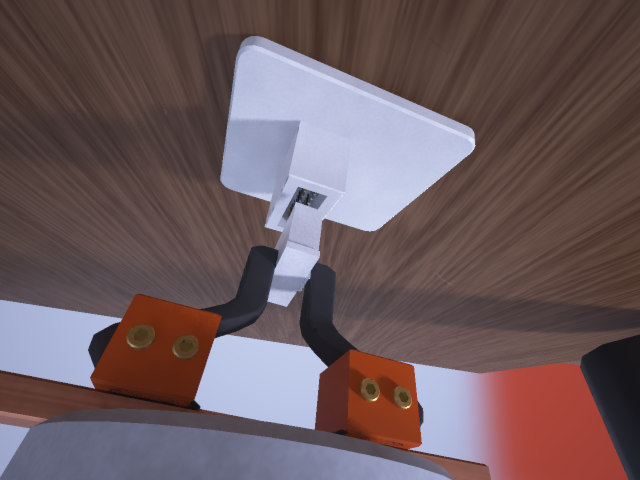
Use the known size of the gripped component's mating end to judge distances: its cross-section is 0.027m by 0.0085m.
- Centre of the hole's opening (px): (299, 212)
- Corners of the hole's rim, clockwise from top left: (298, 186), (327, 196), (300, 232), (276, 226)
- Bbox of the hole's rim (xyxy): [276, 186, 327, 232]
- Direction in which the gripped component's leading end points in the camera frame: [0.09, -0.74, 0.66]
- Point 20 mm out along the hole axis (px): (288, 268)
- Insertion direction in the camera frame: [0.14, -0.89, 0.44]
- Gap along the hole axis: 8.3 mm
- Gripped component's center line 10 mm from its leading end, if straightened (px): (289, 262)
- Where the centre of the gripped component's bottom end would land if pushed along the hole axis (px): (299, 212)
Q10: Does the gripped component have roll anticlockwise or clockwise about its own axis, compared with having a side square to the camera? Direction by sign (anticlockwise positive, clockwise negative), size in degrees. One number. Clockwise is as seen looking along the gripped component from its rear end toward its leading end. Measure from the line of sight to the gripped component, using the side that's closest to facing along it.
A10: -11
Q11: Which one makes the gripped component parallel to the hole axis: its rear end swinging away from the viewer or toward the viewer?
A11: Away
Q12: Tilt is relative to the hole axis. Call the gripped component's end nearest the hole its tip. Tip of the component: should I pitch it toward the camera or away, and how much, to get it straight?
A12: Toward, 15°
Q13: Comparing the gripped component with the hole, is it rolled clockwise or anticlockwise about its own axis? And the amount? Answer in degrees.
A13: 0 degrees
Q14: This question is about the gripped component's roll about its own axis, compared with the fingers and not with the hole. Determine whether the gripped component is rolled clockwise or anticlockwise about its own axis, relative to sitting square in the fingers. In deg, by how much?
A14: 0 degrees
